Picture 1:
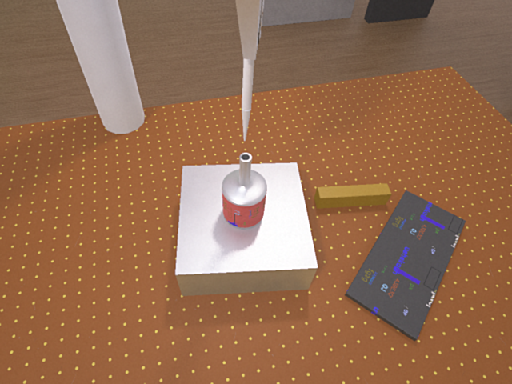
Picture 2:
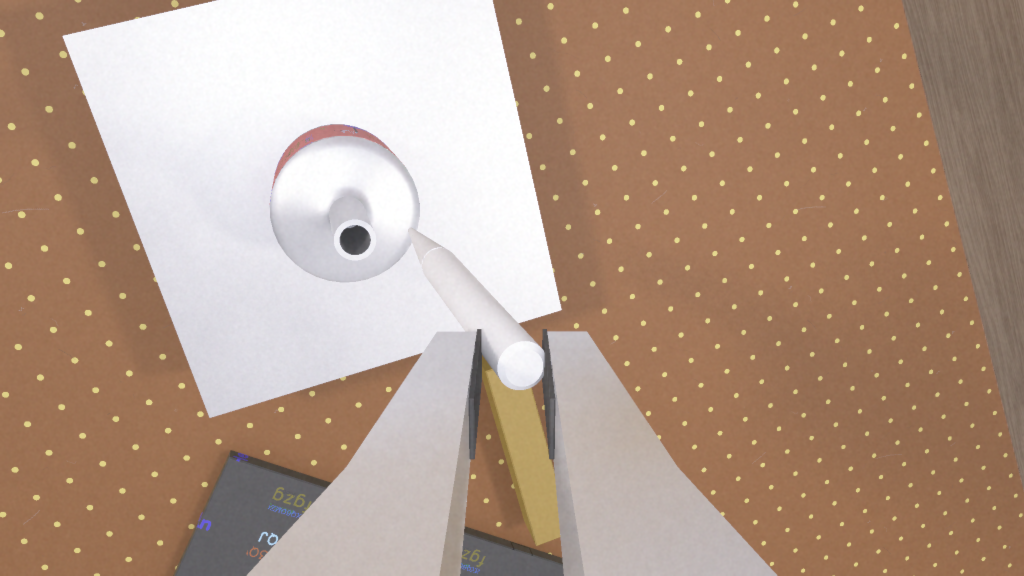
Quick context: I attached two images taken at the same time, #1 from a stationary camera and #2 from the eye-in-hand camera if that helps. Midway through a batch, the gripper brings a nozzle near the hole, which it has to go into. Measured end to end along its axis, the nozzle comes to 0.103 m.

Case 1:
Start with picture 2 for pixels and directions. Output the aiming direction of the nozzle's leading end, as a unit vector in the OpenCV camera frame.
[-0.28, -0.27, 0.92]
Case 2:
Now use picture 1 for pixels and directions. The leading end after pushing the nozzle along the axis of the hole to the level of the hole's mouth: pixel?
(244, 146)
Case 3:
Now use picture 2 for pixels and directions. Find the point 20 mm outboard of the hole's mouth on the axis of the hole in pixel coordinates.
(360, 256)
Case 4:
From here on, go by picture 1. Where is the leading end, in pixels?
(244, 140)
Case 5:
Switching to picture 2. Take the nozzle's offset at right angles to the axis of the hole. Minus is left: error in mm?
14 mm
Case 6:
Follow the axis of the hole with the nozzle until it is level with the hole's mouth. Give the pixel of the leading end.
(407, 224)
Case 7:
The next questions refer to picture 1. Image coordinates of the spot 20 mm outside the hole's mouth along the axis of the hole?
(246, 142)
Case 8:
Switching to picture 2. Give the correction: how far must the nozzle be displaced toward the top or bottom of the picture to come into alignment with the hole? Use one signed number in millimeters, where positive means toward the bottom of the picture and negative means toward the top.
+4 mm
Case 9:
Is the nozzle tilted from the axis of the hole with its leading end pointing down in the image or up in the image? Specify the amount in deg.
Up, 0.5°
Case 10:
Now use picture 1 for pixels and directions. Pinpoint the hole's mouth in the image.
(245, 157)
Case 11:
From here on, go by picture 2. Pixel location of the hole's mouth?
(355, 240)
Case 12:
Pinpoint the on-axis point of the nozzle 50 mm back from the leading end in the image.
(450, 278)
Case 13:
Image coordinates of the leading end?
(410, 230)
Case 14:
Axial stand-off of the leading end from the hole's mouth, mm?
8 mm
